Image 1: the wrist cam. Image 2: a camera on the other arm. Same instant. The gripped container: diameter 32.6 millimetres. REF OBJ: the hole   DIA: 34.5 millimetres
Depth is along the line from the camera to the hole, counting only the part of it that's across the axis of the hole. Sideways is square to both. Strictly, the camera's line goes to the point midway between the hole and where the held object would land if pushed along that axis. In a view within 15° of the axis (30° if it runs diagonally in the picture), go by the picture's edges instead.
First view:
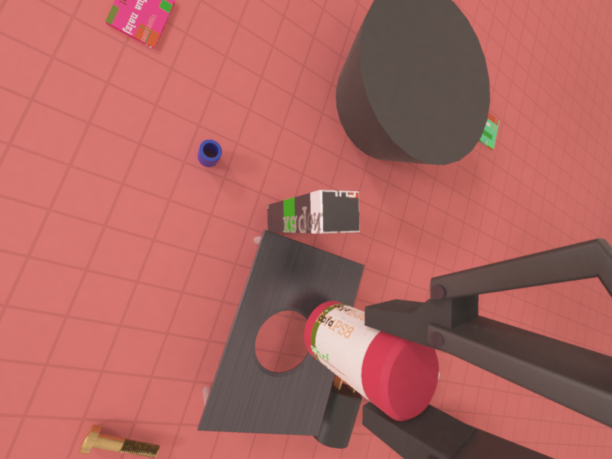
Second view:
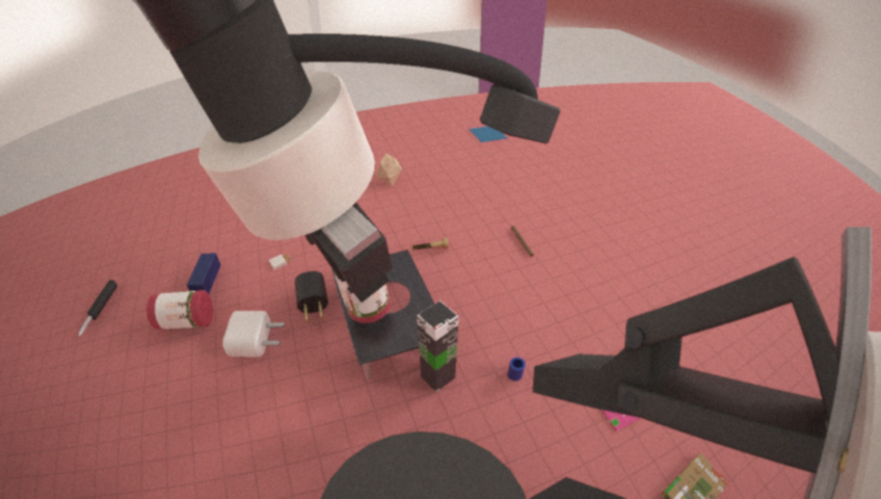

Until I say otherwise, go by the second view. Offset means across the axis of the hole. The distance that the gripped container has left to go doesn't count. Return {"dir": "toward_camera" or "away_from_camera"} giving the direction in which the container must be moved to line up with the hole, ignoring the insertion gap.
{"dir": "away_from_camera"}
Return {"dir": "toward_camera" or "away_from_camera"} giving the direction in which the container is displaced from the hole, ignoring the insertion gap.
{"dir": "toward_camera"}
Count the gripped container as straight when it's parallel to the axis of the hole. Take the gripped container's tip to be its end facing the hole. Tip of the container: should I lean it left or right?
Left.
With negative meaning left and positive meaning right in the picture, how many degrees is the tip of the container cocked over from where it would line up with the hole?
4.3°
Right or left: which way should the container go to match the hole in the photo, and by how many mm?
Right, 16.5 mm
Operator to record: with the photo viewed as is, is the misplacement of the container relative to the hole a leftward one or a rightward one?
Leftward
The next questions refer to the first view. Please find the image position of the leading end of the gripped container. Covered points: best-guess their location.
(327, 329)
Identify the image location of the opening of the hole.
(285, 342)
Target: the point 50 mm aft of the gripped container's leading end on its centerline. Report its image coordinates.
(397, 368)
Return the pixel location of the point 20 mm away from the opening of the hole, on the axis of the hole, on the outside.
(299, 357)
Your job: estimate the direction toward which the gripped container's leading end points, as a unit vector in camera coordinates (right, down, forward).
[-0.48, 0.01, 0.88]
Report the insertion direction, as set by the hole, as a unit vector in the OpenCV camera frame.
[-0.41, 0.01, 0.91]
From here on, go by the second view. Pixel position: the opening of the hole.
(388, 295)
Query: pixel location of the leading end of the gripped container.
(369, 307)
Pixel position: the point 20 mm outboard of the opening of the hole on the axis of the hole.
(386, 278)
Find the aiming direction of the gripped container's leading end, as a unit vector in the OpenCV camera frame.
[0.07, 0.71, 0.70]
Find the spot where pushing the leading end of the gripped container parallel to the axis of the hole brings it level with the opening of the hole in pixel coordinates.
(370, 314)
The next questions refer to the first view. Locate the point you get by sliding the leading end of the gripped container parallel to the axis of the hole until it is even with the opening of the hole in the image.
(320, 324)
